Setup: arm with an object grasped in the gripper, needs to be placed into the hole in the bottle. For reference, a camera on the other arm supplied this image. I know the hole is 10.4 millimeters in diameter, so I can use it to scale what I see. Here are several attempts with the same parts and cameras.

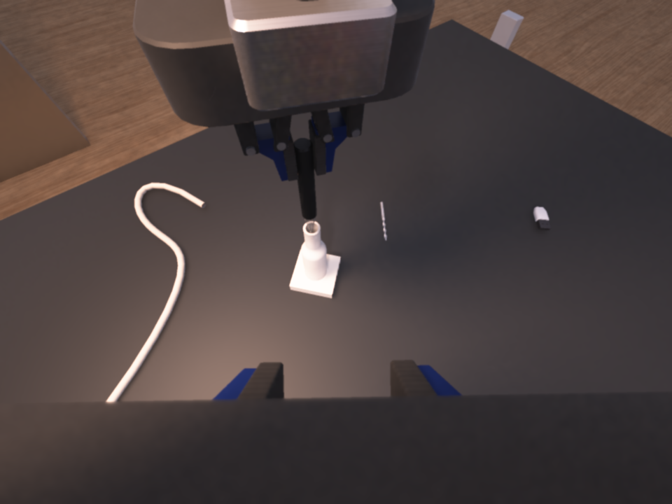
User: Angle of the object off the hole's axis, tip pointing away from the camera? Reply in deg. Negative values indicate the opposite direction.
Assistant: 0
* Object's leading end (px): (311, 231)

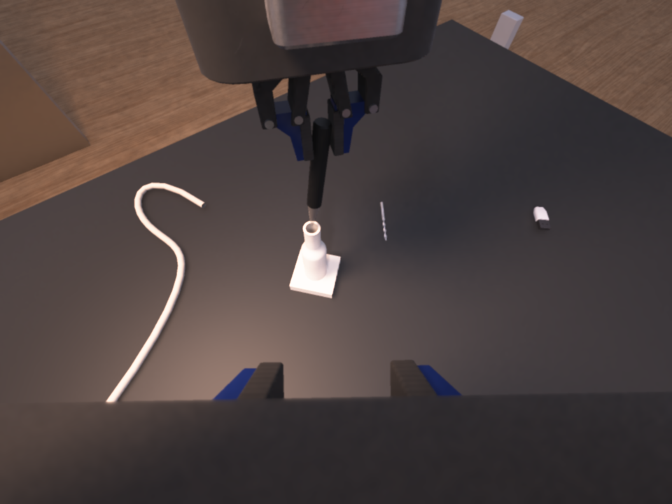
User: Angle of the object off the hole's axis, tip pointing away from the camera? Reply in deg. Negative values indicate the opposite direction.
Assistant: -6
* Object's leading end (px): (311, 225)
